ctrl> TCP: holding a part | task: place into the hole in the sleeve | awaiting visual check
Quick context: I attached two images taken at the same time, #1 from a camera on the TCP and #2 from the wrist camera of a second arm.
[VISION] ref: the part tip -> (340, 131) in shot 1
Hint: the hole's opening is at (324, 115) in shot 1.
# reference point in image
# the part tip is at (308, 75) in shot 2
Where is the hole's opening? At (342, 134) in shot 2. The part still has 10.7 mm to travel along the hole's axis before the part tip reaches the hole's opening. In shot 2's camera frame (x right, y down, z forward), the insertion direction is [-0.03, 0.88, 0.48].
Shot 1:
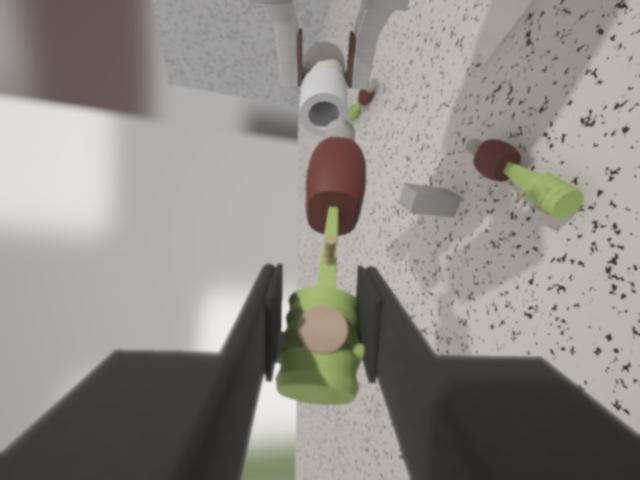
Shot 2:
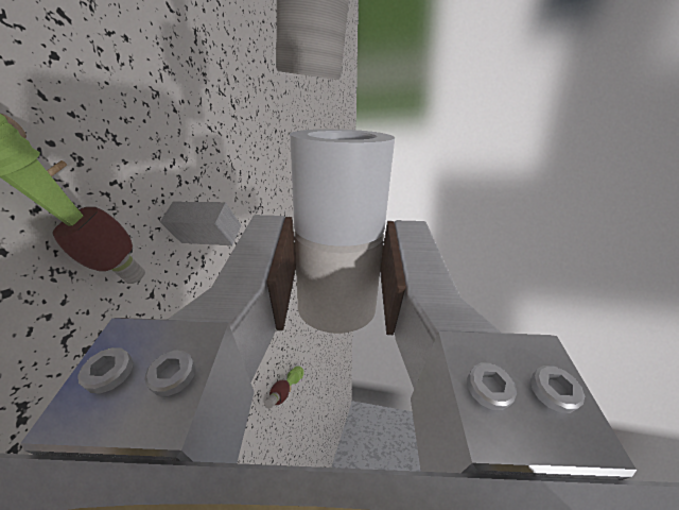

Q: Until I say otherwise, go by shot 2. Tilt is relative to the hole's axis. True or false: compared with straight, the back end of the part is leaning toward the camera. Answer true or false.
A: true
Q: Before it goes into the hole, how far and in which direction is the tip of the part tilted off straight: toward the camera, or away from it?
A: 2° away from the camera
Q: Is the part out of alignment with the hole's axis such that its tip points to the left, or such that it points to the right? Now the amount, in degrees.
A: Left, 5°
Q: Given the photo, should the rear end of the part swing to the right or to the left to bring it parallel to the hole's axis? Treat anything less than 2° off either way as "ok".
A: Left
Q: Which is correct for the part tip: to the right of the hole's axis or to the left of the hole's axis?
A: Left
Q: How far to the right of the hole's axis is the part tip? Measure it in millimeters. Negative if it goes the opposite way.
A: -7.1
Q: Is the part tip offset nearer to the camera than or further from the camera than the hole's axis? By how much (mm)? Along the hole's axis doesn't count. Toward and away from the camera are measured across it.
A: Further, 0.5 mm
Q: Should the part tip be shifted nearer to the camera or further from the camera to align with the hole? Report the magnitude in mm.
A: Nearer, 0.5 mm
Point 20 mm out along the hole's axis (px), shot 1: (324, 144)
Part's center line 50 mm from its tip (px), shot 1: (332, 217)
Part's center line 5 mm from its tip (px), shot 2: (310, 45)
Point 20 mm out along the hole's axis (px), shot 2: (346, 17)
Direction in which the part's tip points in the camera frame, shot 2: [-0.12, 0.86, 0.50]
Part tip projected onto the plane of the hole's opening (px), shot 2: (309, 133)
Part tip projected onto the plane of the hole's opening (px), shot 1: (339, 116)
